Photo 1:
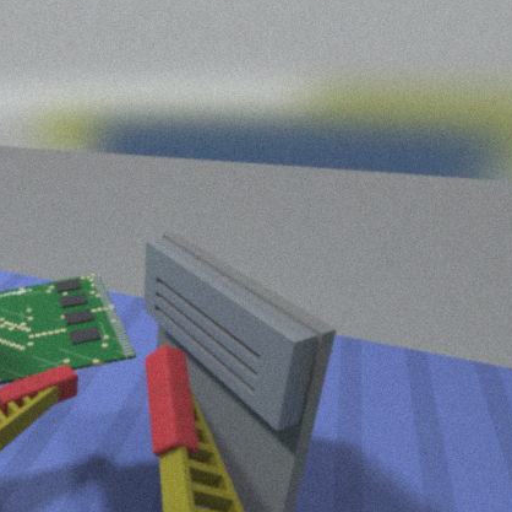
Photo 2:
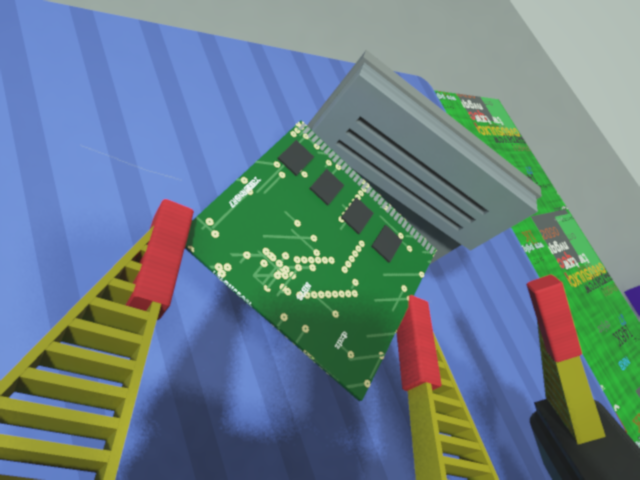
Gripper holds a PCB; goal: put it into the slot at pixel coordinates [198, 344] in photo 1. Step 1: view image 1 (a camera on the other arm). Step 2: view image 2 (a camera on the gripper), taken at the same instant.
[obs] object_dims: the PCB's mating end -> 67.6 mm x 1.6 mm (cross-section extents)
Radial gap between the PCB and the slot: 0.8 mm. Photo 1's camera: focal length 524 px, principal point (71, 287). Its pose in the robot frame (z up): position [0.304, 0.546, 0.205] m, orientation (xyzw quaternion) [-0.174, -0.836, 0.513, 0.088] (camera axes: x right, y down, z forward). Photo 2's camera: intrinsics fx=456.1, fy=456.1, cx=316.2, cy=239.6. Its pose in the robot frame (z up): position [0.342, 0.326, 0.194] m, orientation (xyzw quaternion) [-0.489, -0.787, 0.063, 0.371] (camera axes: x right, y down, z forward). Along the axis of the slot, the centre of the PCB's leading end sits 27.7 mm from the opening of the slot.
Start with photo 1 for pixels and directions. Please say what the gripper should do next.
Swing the PCB's back end 3° down in the image and 14° towards the camera, pivoting on its leading end. Move the PCB 22 mm down in the image and 10 mm towards the camera. Then slide it straight in.
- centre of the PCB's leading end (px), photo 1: (114, 310)
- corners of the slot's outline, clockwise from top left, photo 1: (155, 304), (254, 389), (253, 396), (154, 310)
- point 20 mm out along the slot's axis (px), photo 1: (155, 356)
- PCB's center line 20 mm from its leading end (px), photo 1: (68, 318)
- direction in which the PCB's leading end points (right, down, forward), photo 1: [0.98, -0.18, 0.08]
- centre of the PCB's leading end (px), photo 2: (369, 187)
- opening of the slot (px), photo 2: (402, 187)
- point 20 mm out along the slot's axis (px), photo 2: (395, 220)
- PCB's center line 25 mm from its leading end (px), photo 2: (338, 229)
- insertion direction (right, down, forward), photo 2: [0.25, -0.72, 0.65]
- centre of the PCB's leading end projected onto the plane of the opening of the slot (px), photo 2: (381, 142)
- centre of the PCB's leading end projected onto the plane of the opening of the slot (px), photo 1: (172, 296)
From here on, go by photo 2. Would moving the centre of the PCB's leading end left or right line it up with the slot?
right
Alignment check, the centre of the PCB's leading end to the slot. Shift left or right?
right
